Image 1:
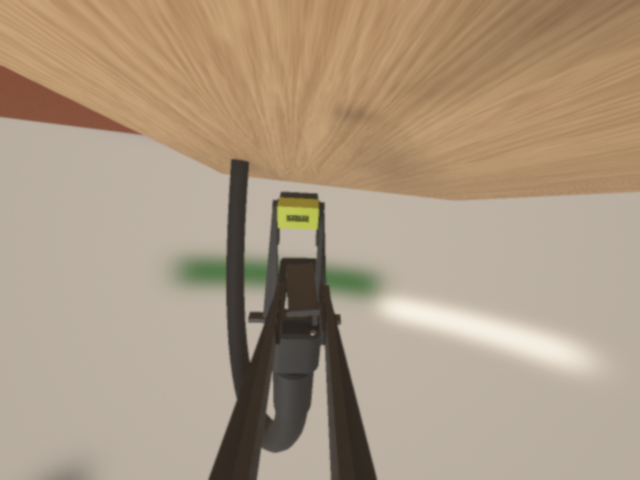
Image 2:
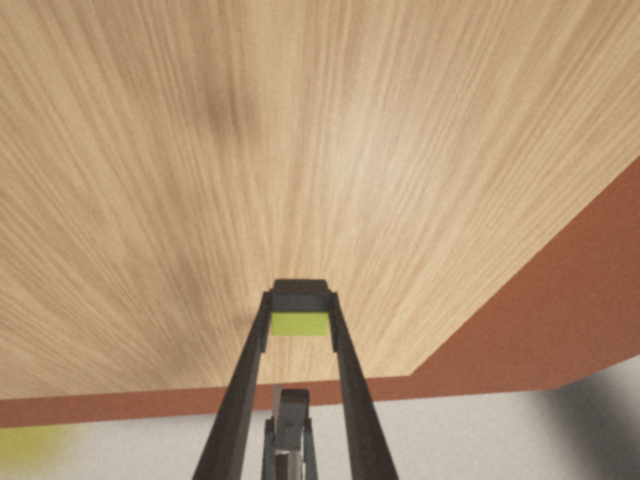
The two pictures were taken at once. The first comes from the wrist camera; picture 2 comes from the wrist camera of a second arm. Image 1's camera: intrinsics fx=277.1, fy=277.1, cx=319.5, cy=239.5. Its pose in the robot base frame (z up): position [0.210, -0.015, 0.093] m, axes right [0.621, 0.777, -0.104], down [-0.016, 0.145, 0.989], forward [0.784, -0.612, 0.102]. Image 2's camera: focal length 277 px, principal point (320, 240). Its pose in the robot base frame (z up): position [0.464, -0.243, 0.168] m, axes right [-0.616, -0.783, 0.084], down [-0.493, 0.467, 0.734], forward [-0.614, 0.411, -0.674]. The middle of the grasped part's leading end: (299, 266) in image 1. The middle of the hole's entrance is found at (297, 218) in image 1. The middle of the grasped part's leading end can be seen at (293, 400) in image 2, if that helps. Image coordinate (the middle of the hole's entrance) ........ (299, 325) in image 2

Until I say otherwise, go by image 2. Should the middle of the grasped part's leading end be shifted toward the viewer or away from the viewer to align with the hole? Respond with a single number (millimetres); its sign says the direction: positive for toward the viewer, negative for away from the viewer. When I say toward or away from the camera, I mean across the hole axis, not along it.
-0.1
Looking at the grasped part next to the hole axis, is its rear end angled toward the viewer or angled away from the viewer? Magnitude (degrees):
Toward, 10°
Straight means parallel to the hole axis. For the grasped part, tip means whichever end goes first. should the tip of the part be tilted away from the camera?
no
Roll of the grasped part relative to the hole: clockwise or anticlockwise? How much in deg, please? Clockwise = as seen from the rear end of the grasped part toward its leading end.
0°
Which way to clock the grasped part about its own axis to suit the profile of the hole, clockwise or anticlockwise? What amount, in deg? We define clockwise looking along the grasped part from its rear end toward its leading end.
0°
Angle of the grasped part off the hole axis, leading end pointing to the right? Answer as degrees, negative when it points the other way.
7
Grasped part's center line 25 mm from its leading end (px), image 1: (302, 305)
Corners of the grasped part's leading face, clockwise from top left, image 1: (285, 264), (313, 263), (312, 268), (285, 269)
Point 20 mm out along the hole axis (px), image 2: (299, 356)
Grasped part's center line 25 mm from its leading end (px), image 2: (287, 439)
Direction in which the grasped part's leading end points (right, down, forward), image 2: [0.14, -0.99, -0.09]
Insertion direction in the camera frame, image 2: [0.04, -0.96, -0.27]
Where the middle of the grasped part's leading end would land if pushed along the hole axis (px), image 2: (294, 325)
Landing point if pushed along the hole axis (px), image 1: (301, 218)
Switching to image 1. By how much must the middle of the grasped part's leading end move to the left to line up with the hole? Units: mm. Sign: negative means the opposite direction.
2.9
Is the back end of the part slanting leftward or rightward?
It slants rightward.
